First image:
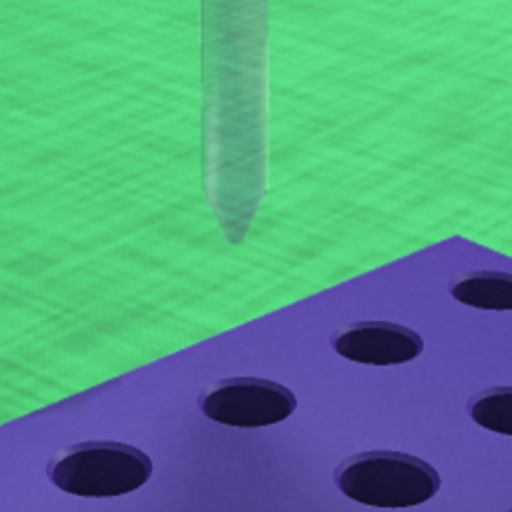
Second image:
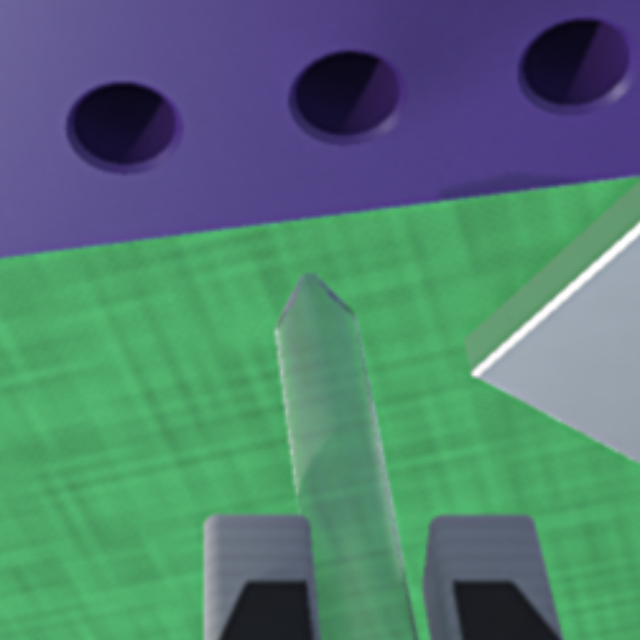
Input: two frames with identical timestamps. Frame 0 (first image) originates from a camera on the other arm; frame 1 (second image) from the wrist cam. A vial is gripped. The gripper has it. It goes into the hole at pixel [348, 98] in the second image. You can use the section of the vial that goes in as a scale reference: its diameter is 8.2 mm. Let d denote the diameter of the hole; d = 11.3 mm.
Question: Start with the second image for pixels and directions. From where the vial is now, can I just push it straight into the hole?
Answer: Not yet. Tilt the vial's tail end 2° left, pivoting on its tip. Move the vial 0.0064 m right and 0.0099 m to the near side. Then guide it straight in.
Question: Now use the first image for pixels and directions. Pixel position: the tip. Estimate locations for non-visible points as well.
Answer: [234, 240]
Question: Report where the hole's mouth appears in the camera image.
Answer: [246, 401]
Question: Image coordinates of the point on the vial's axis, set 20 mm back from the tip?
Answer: [234, 91]
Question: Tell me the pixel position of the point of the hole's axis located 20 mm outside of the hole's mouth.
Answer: [250, 259]
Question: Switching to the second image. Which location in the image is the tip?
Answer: [309, 280]
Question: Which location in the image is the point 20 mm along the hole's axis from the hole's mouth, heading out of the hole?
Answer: [365, 217]
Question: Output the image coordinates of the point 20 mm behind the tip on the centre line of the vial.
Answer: [331, 422]
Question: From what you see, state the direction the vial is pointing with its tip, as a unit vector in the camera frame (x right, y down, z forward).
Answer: [-0.04, -0.56, 0.83]
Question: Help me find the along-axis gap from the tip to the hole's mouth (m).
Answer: 0.0172
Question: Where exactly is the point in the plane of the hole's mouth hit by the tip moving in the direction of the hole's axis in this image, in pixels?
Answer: [298, 176]
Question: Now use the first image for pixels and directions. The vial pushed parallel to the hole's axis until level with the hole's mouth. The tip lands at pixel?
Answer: [231, 357]
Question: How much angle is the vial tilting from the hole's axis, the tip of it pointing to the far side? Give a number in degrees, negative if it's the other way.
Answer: 2
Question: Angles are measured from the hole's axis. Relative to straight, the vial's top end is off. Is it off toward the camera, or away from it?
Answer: toward
